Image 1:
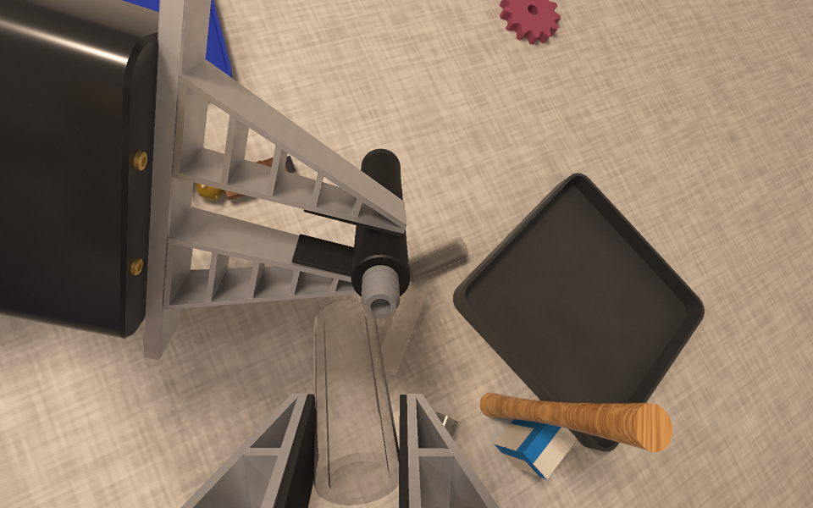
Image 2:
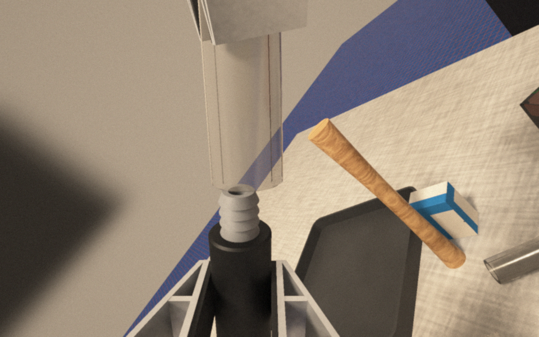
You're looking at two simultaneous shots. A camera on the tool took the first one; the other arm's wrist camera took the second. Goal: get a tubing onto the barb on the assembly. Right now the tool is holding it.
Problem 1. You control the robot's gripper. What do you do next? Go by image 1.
Tilt the tubing's rear end 7° left, pivoting on its leading end. Shift the tubing 9.2 mm right and 1.1 mm towards the camera. Then push it straight on.
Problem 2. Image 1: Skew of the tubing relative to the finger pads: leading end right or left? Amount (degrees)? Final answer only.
9° left
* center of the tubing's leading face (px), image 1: (345, 324)
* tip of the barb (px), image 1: (380, 306)
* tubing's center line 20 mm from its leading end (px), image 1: (350, 381)
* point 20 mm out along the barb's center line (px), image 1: (380, 358)
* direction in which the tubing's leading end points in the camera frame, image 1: [-0.16, -0.53, 0.83]
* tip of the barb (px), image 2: (238, 190)
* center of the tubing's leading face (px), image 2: (247, 181)
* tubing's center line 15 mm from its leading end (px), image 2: (244, 115)
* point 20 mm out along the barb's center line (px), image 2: (235, 115)
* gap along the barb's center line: 6.6 mm
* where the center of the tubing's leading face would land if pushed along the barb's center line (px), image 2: (248, 206)
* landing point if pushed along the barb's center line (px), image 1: (347, 308)
